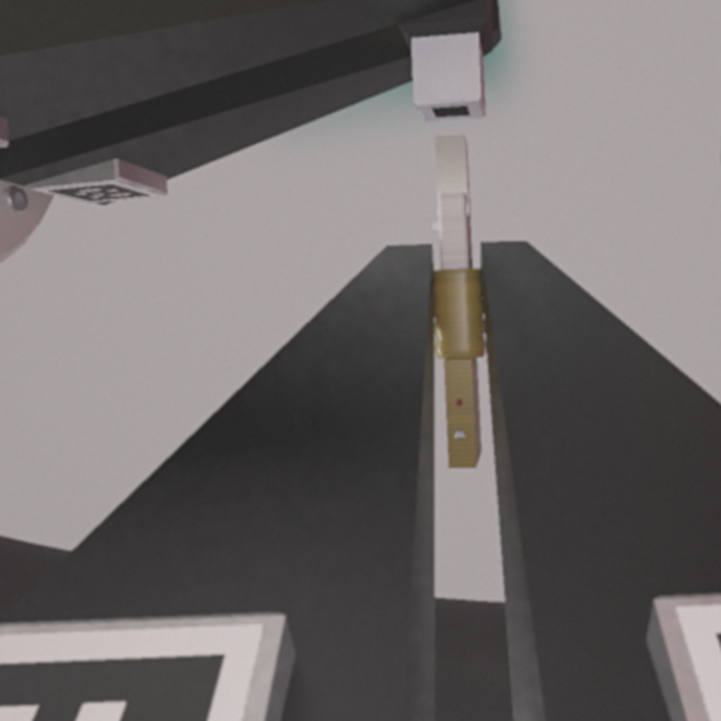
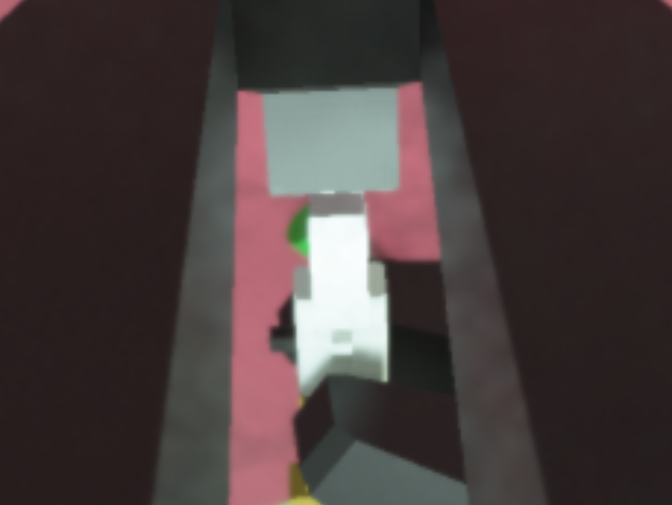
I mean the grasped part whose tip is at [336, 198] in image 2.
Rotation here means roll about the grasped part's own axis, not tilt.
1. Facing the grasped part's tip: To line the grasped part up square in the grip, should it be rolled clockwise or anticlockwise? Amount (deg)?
6° anticlockwise

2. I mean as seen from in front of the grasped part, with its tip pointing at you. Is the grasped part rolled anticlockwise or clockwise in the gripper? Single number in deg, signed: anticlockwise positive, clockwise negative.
-6

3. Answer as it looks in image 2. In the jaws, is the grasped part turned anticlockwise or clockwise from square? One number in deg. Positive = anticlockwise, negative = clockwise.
-6
